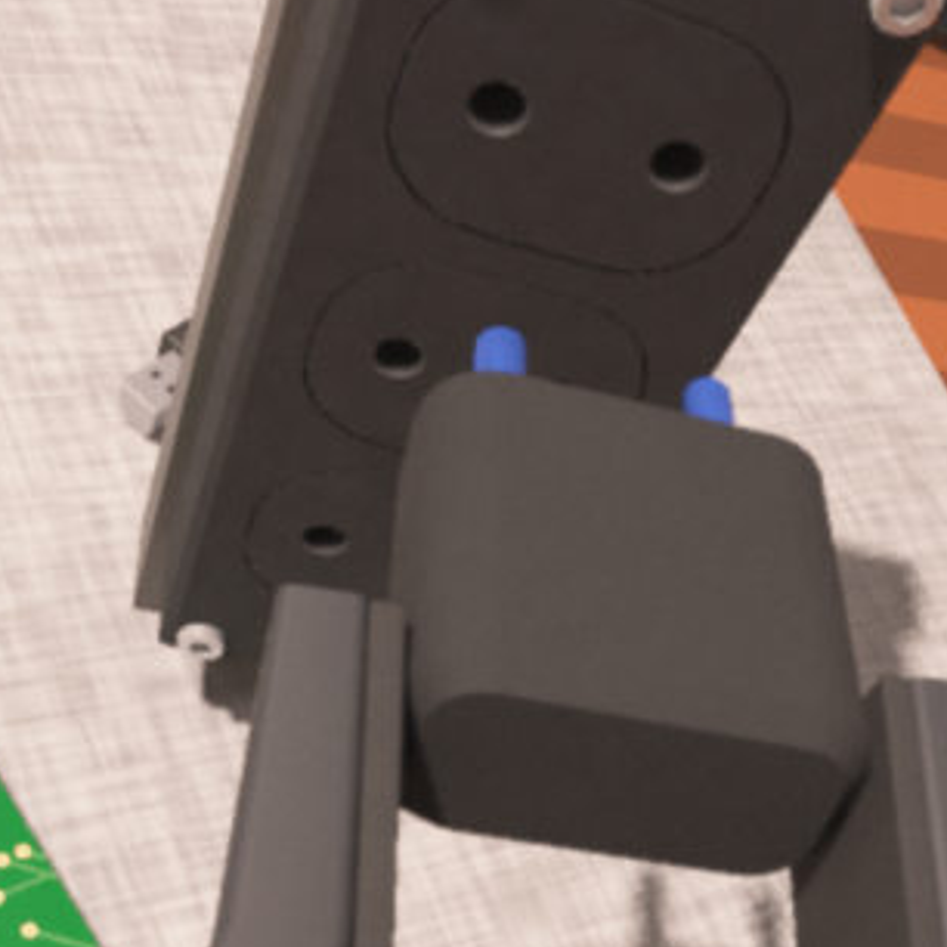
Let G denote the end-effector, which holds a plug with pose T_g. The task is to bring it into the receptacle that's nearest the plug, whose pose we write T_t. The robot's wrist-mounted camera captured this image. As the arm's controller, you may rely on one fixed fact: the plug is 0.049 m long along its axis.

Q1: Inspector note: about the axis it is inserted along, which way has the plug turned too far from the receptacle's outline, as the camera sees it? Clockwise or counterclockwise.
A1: counterclockwise
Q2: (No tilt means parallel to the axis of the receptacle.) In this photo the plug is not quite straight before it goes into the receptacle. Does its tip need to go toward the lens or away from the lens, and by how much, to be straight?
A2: Toward the lens, 11.9°
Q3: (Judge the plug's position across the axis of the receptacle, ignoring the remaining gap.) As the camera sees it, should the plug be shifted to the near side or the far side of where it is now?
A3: the far side
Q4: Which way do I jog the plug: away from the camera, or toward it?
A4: away
